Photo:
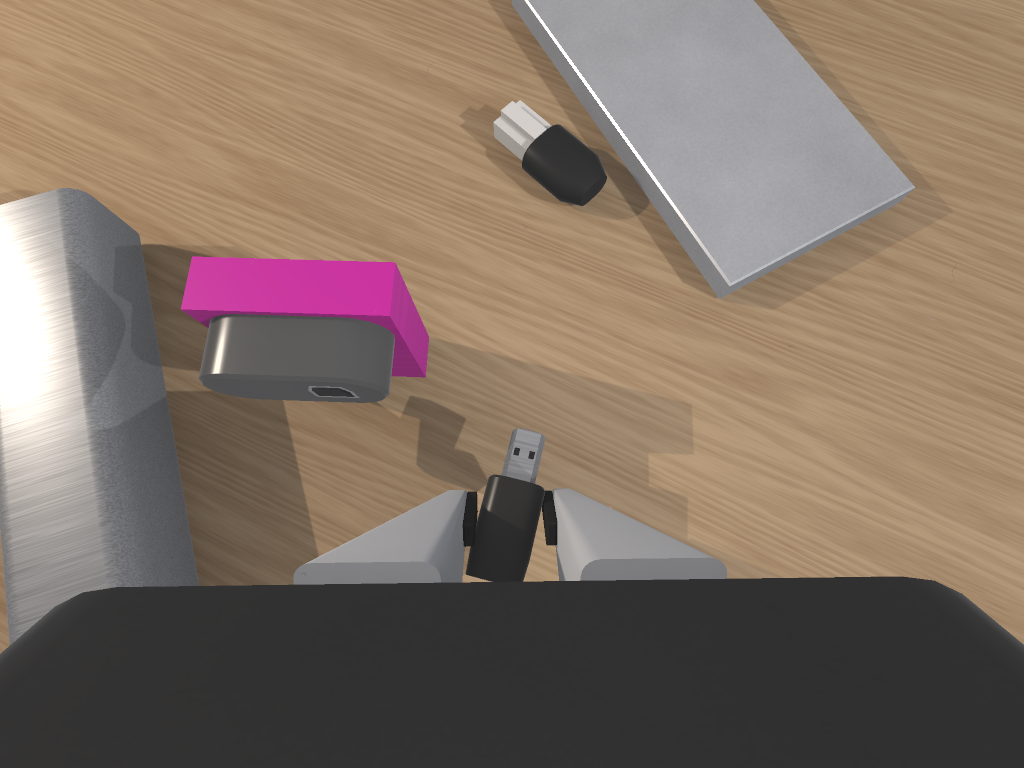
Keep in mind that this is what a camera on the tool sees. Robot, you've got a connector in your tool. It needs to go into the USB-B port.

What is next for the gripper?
Swing the connector's rear end 12° right and 3° to the far side, pivoting on its tip. Move the connector 0.045 m left and 0.007 m to the near side. Then slide it straight in.
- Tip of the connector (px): (529, 434)
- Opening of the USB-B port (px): (331, 392)
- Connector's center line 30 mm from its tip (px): (497, 562)
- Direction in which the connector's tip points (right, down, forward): [0.24, -0.91, 0.34]
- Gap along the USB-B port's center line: 0.005 m
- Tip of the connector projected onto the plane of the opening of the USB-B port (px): (529, 413)
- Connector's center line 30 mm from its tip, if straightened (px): (524, 566)
